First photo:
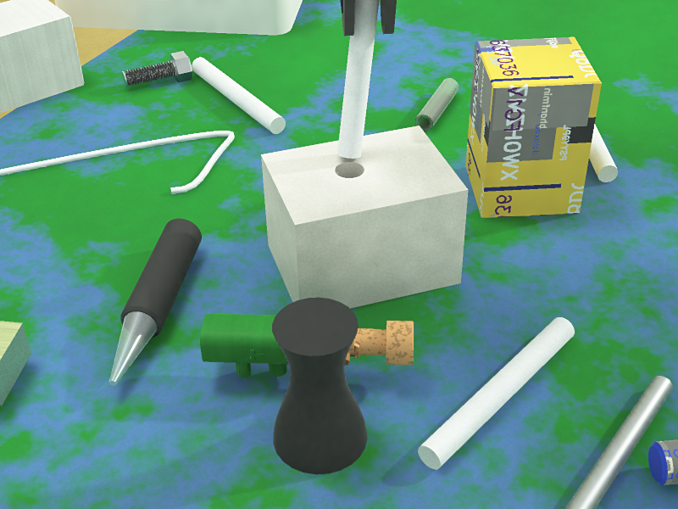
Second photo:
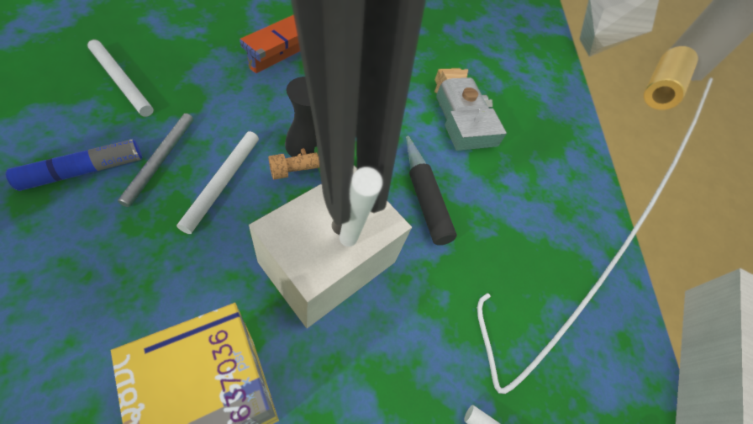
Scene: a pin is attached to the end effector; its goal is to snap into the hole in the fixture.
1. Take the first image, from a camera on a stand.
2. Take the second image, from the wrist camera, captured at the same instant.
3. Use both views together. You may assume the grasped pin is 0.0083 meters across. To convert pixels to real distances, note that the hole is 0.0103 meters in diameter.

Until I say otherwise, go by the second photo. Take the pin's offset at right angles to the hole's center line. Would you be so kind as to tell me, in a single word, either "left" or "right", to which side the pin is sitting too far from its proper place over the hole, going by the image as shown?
right

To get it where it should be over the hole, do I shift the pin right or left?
left

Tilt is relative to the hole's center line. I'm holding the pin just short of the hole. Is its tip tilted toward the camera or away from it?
Away from the camera.

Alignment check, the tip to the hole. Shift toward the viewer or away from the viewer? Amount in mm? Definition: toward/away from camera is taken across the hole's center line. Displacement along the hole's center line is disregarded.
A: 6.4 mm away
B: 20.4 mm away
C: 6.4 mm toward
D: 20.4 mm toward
A

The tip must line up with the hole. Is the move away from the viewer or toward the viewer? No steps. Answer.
Away
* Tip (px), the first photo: (349, 154)
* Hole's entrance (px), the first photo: (349, 170)
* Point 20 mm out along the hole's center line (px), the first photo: (348, 119)
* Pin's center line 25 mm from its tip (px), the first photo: (357, 84)
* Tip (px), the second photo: (348, 237)
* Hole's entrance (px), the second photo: (342, 225)
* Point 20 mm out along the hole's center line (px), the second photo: (346, 202)
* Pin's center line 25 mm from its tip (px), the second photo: (353, 224)
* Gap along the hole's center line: 1.6 mm
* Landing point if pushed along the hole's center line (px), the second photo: (348, 239)
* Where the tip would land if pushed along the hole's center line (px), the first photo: (349, 158)

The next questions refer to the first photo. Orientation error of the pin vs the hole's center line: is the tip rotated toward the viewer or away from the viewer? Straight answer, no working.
Toward

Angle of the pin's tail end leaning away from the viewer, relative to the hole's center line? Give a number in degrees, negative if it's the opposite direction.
+14

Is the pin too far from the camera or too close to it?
Too far from the camera, by 7.4 mm.

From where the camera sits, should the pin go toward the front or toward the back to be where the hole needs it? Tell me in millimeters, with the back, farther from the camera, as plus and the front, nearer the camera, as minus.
-7.4 mm
